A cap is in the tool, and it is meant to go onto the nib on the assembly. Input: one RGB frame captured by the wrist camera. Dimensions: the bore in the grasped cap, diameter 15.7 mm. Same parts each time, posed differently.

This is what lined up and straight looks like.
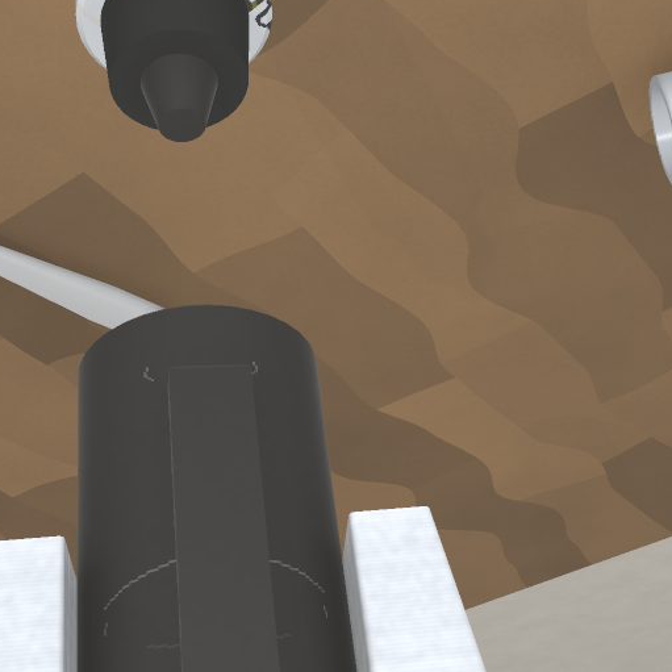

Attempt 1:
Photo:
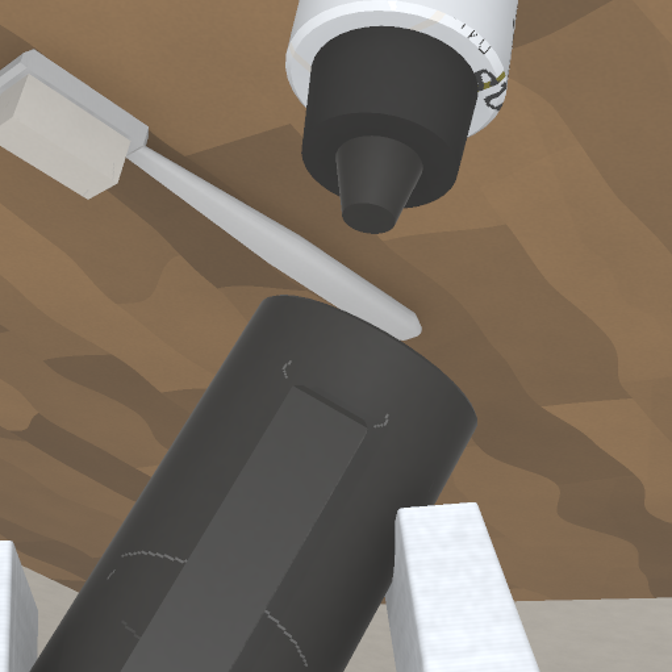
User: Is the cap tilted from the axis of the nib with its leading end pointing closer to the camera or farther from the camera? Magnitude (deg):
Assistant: closer, 9 degrees
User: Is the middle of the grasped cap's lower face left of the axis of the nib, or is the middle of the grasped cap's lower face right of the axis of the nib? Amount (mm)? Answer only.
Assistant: right, 2.1 mm

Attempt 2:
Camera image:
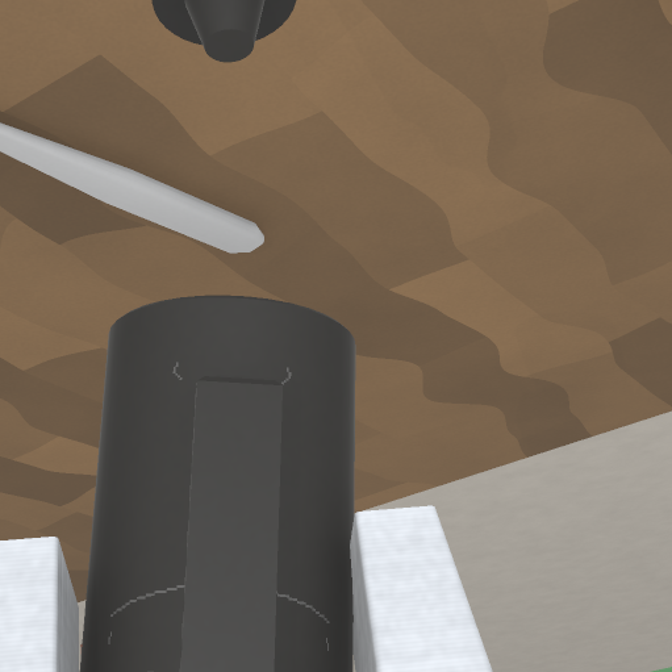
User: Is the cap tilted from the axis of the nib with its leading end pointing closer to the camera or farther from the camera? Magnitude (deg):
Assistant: closer, 7 degrees
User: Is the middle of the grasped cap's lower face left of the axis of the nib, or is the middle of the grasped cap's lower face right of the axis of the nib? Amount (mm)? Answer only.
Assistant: left, 1.8 mm
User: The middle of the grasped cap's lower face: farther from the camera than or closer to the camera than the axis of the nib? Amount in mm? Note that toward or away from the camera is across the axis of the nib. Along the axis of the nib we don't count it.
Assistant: closer, 0.8 mm

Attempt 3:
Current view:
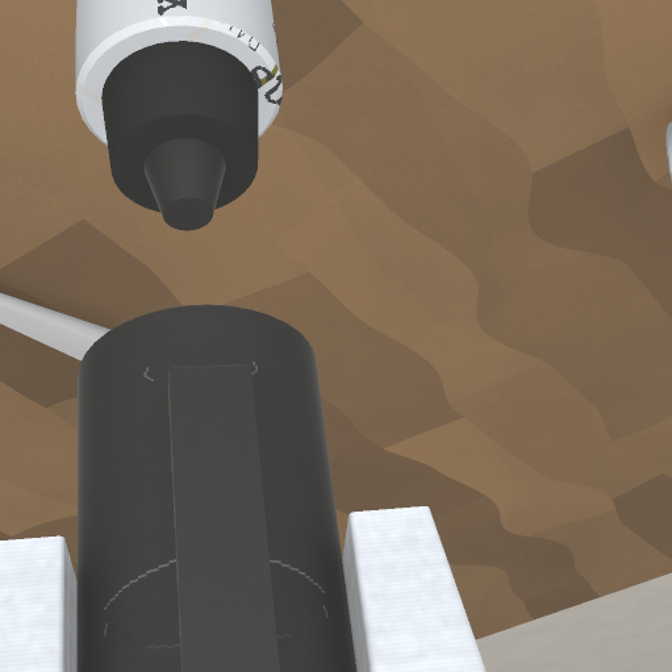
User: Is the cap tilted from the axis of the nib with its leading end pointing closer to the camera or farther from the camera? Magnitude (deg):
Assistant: 0 degrees
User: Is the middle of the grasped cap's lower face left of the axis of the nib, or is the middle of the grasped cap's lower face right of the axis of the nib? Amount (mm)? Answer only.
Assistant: 0.0 mm
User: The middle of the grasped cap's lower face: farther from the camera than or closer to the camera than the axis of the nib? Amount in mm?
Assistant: 0.0 mm

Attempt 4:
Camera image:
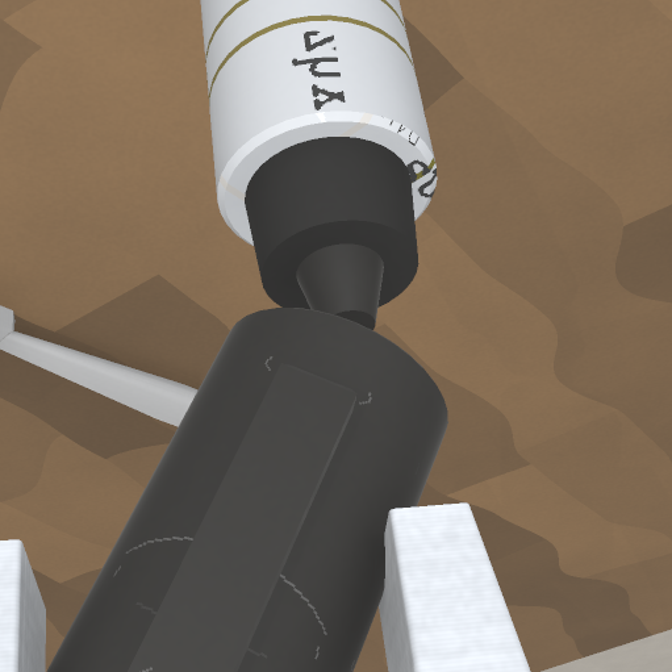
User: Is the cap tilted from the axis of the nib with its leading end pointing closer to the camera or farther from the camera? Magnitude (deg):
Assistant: farther, 4 degrees
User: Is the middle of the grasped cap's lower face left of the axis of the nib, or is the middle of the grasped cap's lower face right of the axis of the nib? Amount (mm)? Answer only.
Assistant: left, 1.7 mm
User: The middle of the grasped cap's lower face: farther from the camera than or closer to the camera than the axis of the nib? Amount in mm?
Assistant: farther, 1.4 mm

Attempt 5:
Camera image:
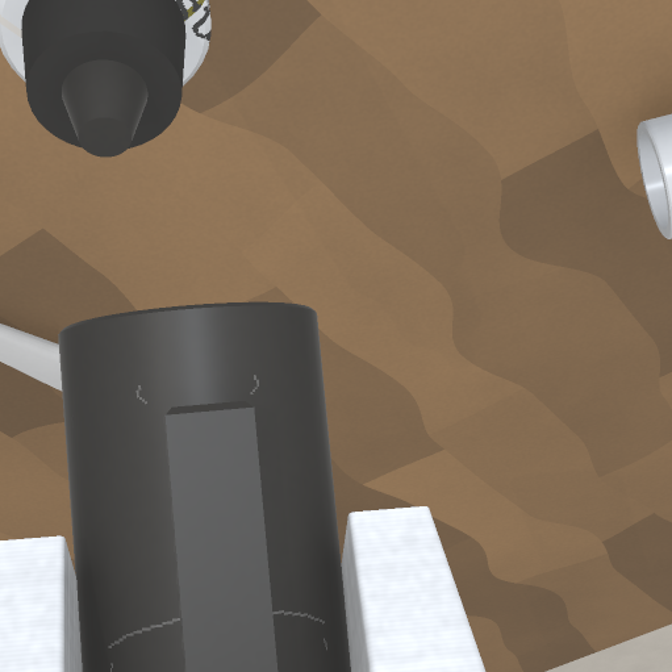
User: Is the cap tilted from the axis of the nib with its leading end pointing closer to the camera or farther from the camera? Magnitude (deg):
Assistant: closer, 33 degrees
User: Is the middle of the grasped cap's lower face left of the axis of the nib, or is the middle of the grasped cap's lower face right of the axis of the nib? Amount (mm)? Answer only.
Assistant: right, 6.1 mm

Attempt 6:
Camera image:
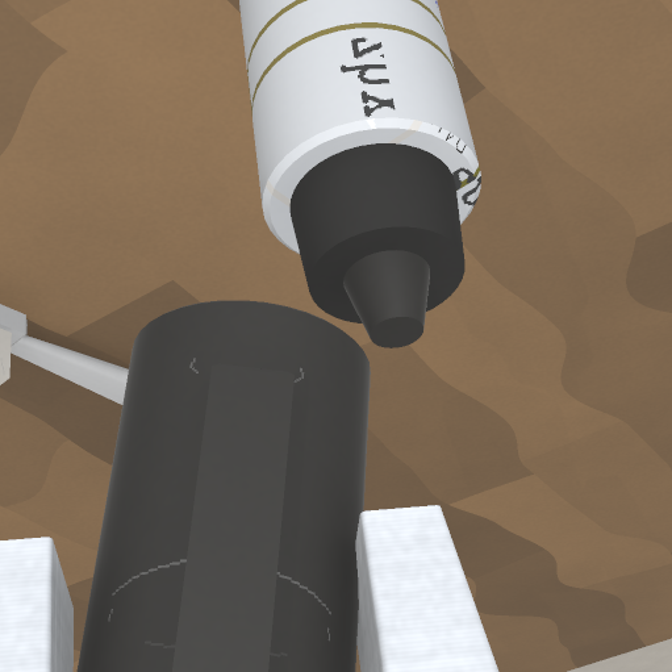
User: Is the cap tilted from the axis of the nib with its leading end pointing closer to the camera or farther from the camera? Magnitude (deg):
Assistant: closer, 3 degrees
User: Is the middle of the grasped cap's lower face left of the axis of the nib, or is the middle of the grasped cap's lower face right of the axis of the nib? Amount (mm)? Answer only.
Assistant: left, 12.1 mm
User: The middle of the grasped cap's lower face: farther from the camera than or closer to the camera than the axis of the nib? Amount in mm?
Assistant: closer, 1.3 mm
